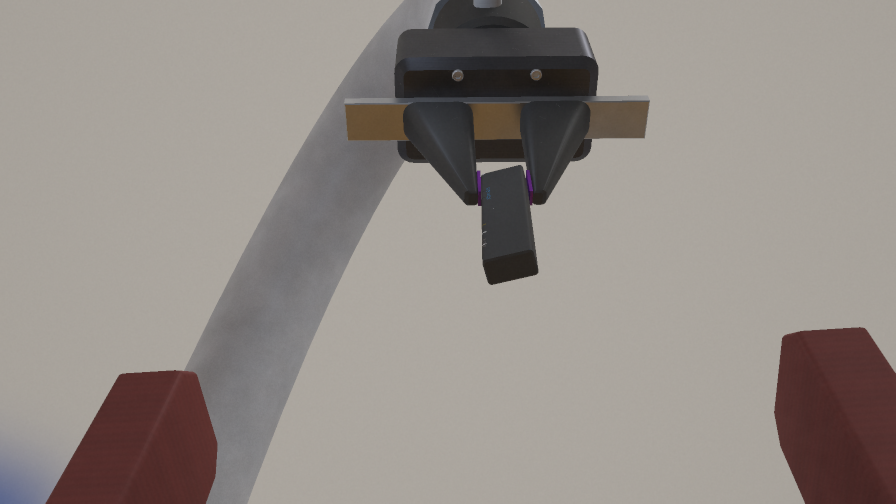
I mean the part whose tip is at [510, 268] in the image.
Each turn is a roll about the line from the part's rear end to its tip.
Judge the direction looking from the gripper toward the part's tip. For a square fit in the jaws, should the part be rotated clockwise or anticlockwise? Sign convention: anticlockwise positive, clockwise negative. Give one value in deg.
15
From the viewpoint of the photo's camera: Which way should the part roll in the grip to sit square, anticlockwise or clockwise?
Clockwise
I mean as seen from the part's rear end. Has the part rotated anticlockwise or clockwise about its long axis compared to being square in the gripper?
Clockwise
